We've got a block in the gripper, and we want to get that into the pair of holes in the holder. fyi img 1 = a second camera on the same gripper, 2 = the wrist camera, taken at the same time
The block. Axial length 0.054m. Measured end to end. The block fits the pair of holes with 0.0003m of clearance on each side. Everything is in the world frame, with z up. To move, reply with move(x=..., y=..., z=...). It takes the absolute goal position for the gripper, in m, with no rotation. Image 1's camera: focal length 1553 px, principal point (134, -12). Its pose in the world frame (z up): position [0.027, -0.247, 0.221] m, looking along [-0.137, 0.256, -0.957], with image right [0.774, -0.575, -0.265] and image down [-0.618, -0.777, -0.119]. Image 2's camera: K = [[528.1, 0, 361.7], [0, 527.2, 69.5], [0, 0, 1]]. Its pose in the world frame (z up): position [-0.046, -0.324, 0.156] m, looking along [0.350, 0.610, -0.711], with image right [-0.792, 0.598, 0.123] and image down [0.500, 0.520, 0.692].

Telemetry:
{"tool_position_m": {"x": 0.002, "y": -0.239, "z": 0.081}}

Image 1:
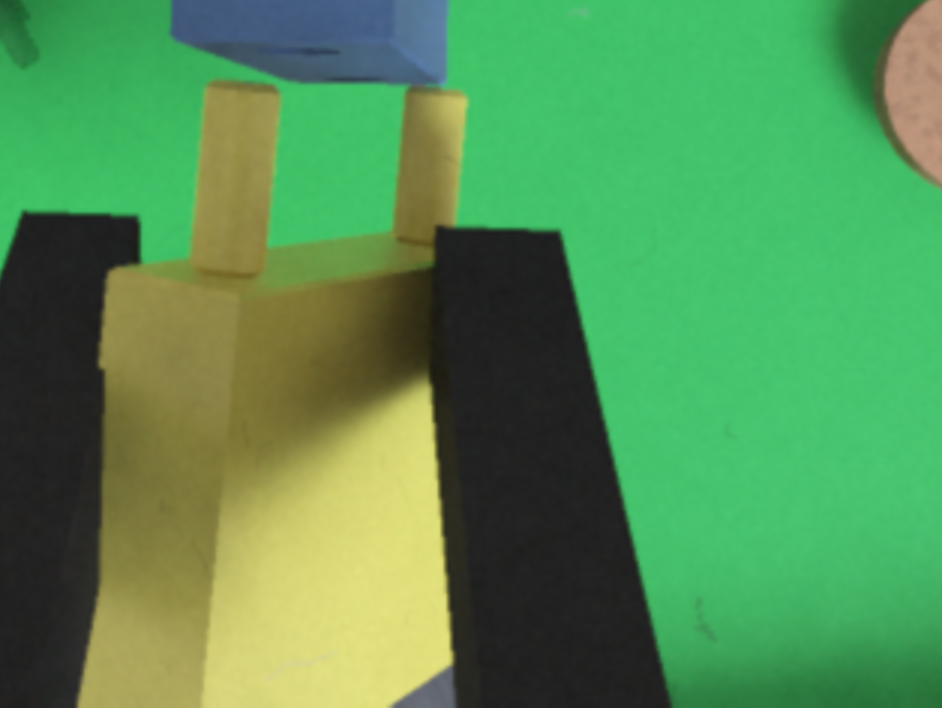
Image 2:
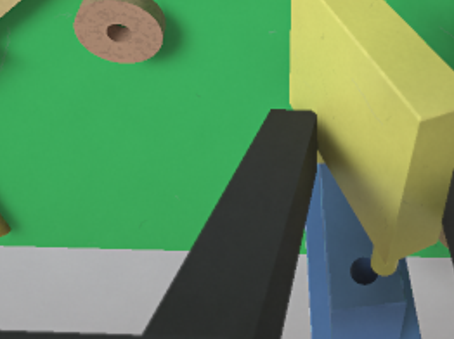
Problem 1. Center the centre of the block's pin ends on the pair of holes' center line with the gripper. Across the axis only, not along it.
move(x=0.001, y=-0.238, z=0.080)
